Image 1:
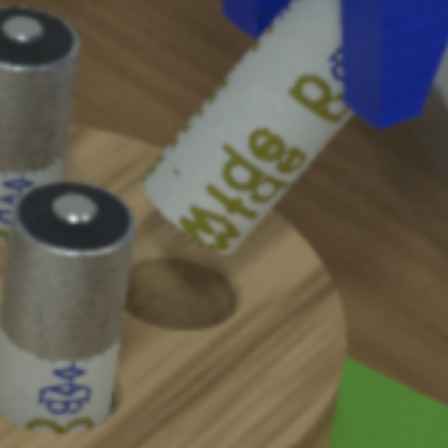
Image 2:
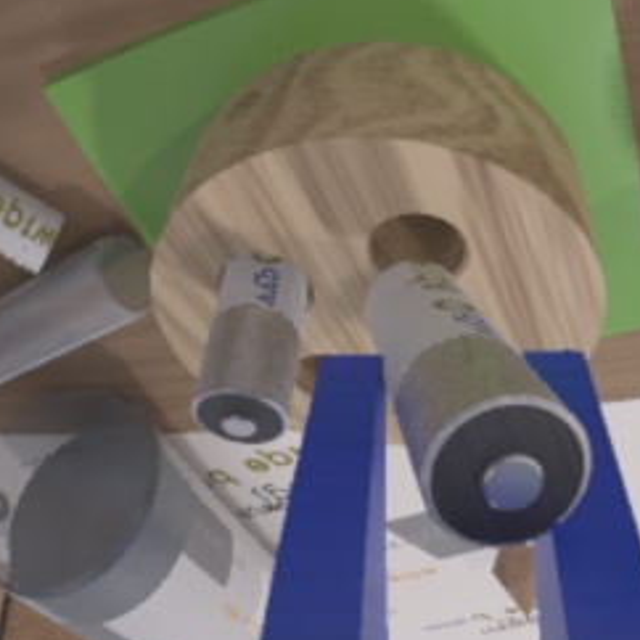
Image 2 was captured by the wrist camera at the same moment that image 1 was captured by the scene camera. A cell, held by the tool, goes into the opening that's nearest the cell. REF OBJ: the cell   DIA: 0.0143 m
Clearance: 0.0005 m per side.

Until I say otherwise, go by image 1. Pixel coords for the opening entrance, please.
(176, 289)
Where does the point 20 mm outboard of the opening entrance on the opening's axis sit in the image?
(195, 156)
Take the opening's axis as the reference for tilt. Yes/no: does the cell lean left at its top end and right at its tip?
no
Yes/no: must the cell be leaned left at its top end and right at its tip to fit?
yes
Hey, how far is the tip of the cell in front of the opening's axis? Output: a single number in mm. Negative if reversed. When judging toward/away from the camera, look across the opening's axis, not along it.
0.0
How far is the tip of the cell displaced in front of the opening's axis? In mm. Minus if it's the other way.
0.0
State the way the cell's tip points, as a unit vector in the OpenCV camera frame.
[-0.61, 0.74, 0.30]
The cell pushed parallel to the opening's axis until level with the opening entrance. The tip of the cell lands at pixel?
(175, 289)
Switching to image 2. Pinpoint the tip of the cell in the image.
(414, 308)
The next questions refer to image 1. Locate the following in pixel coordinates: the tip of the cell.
(186, 216)
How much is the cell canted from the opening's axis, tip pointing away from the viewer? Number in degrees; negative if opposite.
-15.8
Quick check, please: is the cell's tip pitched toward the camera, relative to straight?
Yes
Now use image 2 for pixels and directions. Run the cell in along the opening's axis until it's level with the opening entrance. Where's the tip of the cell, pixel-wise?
(415, 254)
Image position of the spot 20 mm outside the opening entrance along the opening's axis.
(414, 357)
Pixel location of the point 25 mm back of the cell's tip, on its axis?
(448, 370)
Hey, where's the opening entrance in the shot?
(416, 253)
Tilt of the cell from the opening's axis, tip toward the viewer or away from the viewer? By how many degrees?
33.0 degrees away
